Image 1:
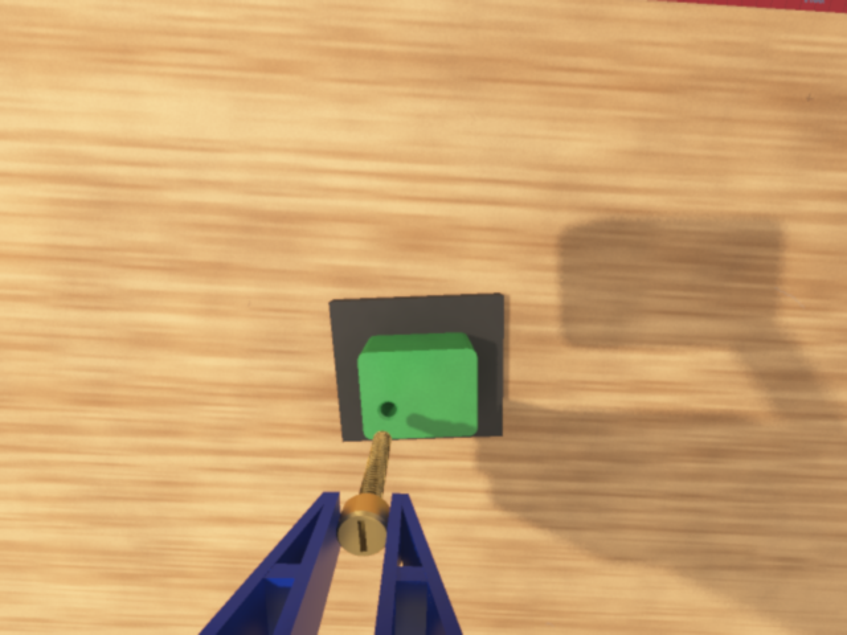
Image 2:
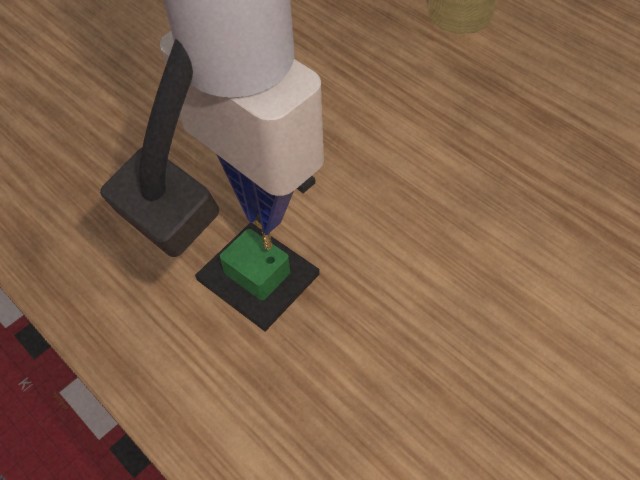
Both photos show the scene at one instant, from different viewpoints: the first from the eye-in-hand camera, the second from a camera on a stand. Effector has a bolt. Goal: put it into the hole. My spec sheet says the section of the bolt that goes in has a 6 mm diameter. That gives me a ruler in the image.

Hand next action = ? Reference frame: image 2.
It's lined up and straight, so slide it straight in.
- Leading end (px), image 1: [382, 438]
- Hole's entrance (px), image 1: [388, 410]
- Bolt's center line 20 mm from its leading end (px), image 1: [373, 484]
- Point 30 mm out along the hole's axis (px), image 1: [377, 464]
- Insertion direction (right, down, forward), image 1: [0.00, -0.20, 0.98]
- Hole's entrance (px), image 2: [270, 259]
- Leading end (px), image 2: [268, 246]
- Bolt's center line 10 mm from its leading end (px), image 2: [266, 238]
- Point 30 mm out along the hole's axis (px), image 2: [266, 236]
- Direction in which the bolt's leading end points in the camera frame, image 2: [0.03, 0.56, 0.83]
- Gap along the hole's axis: 18 mm
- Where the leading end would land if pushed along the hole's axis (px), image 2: [270, 259]
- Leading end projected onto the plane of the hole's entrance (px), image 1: [388, 410]
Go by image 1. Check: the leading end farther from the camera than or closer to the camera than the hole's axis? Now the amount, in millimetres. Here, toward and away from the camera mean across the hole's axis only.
0 mm
